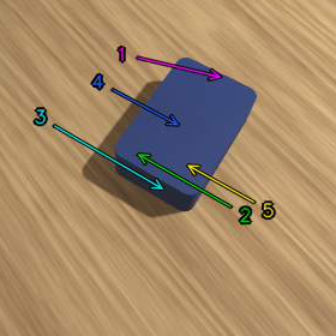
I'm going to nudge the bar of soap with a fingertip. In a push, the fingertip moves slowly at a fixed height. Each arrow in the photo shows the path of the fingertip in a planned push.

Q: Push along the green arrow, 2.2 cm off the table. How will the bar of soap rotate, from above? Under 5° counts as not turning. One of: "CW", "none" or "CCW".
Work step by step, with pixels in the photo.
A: The push goes from [230, 206] to [139, 154].
In the photo, it goes mostly left.
The center of mass is at [185, 131]. Projected to the push's height, it's at [186, 124].
The push's line passes below the center of mass.
Pushing left, below the center of mass, turns it clockwise.
Answer: CW
